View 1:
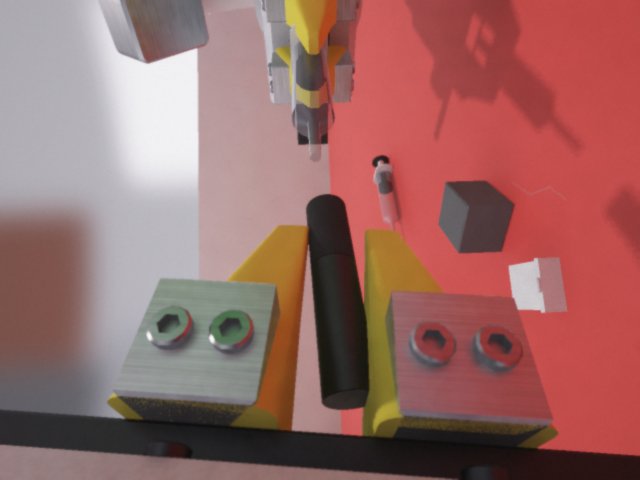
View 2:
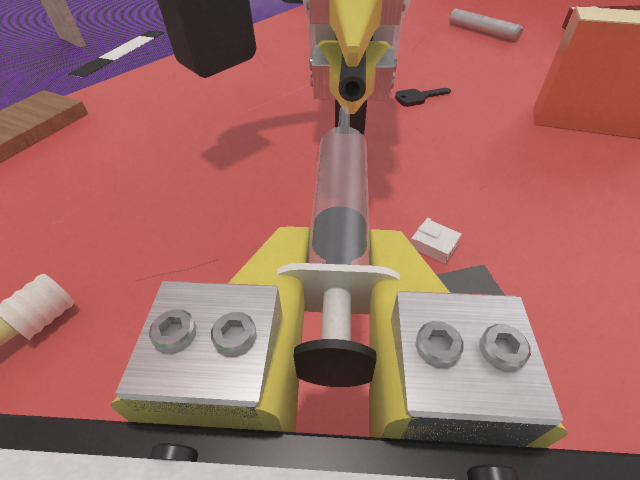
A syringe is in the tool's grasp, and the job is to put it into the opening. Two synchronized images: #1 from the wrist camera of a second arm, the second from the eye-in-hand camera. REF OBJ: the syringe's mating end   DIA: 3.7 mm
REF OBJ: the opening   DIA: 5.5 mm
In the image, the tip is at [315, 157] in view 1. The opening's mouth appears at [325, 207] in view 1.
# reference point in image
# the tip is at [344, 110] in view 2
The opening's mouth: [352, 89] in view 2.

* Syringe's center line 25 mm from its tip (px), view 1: [312, 110]
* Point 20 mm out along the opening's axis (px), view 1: [319, 158]
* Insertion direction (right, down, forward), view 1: [0.08, 0.75, -0.66]
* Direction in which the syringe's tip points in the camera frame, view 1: [0.05, 0.73, -0.68]
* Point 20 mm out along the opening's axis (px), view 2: [350, 117]
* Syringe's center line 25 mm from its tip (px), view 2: [342, 157]
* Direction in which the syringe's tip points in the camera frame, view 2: [0.06, -0.74, 0.66]
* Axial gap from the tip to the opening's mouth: 17.5 mm
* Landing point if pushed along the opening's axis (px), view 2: [346, 85]
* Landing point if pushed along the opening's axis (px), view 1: [321, 201]
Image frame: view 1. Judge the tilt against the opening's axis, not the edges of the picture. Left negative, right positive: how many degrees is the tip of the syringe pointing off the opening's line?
-2°
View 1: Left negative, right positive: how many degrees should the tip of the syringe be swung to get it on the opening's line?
2°
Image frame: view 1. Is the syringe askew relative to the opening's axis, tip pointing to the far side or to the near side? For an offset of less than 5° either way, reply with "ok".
ok
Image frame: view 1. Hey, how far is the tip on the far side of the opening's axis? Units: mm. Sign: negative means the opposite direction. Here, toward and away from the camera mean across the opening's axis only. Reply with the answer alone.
-2.1
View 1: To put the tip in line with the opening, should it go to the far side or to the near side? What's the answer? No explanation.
Far side
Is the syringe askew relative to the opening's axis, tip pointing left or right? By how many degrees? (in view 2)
1° left
